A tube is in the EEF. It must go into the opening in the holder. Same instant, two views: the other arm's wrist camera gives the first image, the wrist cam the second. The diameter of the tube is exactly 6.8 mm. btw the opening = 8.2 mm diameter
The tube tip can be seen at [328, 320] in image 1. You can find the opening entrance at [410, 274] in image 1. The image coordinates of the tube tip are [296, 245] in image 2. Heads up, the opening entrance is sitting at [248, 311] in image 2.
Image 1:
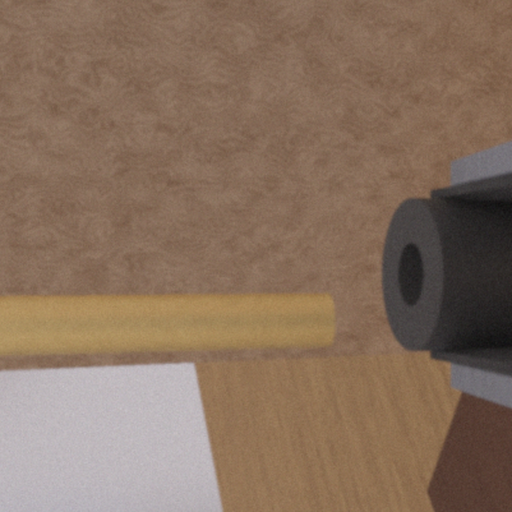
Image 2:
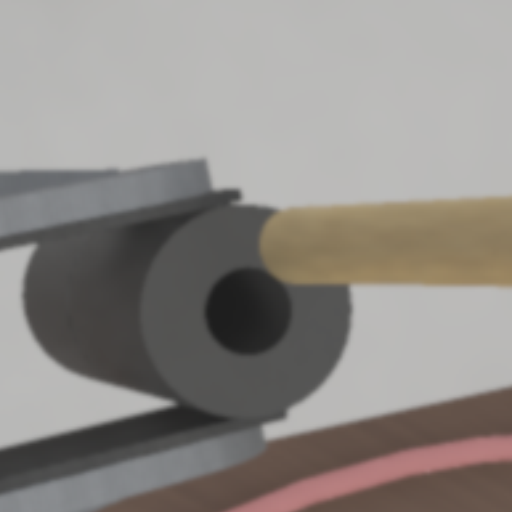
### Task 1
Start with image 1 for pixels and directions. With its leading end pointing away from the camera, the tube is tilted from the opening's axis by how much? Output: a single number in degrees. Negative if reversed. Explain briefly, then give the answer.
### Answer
Leading end at [328, 320]
30 mm back along its center line: [74, 324]
If it were straight, that would be at [76, 325]
The difference has a component of 3.4 px away from the camera
At about 1.33 px/mm, that's 3.4 / 1.33 = 2.6 mm
Its tail end leans asin(2.6 / 30) = 5° that way, so its leading end points toward the camera
Final answer: -5

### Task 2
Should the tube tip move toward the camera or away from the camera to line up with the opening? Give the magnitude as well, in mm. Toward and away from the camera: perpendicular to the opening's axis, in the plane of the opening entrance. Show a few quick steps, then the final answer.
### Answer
Image 1: leading end at [328, 320], opening at [410, 274]
Image 2: leading end at [296, 245], opening at [248, 311]
Let g be the gap along the axis, d the offset away from image 1's camera, and s the offset downward in image 1
s ≈ 5.7 mm
In image 1 it looks 10.3 mm out along the axis: 0.92 g + 0.4 d - 0.01 s = 10.3
In image 2 it looks 3.3 mm out along the axis: 0.27 g + 0.9 d - 0.35 s = 3.3
Solving: g = 10.0 mm, d = 2.9 mm
Final answer: 2.9 mm toward
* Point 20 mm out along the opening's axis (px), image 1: [257, 274]
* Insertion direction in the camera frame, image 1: [0.88, 0.00, 0.48]
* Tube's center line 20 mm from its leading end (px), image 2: [387, 243]
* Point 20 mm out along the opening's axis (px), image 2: [313, 319]
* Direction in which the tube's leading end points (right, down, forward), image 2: [-0.55, -0.01, 0.84]
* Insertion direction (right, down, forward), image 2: [-0.48, -0.03, 0.88]
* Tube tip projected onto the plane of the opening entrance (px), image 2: [264, 243]
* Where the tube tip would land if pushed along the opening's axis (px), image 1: [402, 318]

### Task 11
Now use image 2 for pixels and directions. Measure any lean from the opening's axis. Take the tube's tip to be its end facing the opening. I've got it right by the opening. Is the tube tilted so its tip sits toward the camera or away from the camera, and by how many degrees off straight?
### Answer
Tip toward the camera, 5°

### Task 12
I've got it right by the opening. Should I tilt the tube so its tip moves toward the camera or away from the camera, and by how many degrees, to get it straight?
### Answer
Tip away from the camera, 5°

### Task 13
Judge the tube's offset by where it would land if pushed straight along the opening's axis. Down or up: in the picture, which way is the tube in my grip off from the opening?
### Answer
up

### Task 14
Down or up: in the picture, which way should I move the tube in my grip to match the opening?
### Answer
down
